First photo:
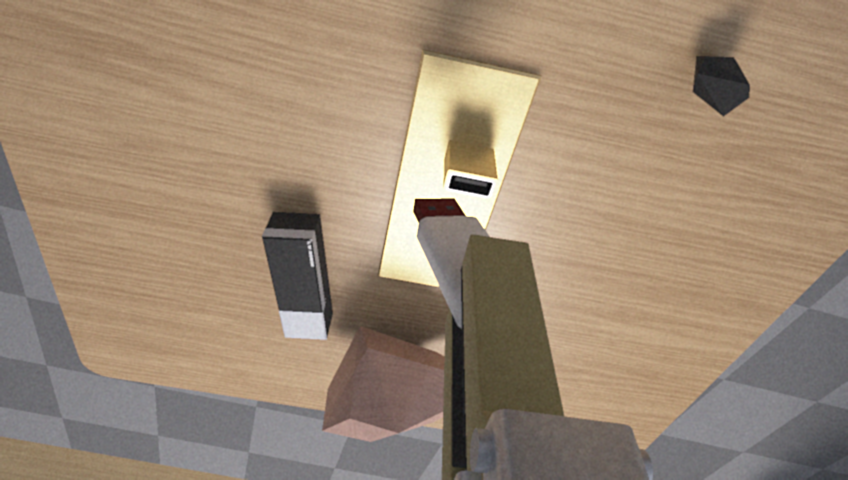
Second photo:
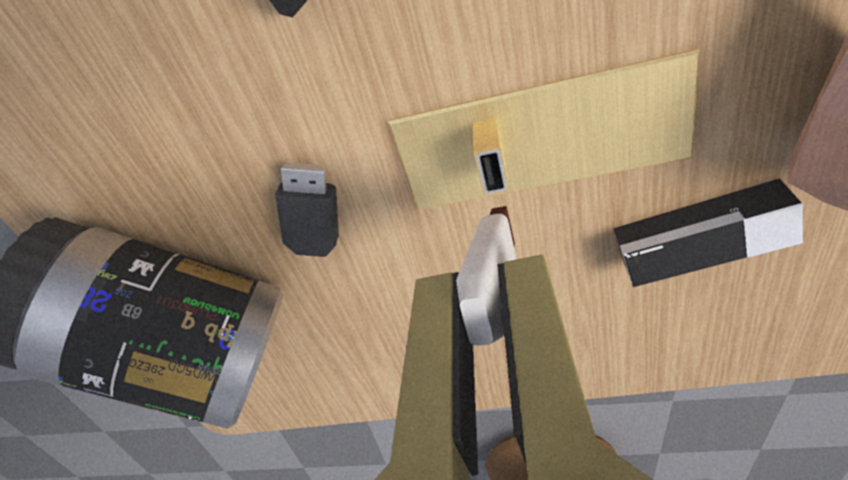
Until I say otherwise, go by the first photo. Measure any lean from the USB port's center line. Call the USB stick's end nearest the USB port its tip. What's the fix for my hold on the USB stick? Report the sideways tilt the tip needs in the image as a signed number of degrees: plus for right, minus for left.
19°

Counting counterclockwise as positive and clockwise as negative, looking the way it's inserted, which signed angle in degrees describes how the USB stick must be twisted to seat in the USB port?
-2°

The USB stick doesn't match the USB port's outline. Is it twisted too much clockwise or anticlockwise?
anticlockwise

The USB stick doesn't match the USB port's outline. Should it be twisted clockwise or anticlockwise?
clockwise

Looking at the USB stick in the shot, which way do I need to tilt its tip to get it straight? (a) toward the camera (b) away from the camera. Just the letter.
a

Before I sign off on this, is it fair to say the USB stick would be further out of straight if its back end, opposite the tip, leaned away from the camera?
No

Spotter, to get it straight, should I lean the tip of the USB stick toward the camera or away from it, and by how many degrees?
Toward the camera, 3°

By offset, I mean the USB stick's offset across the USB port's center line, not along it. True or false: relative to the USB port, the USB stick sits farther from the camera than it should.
False

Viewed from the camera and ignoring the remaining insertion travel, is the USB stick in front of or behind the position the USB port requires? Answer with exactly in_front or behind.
in_front

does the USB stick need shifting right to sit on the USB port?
yes

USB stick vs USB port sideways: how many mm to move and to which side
10.6 mm, right
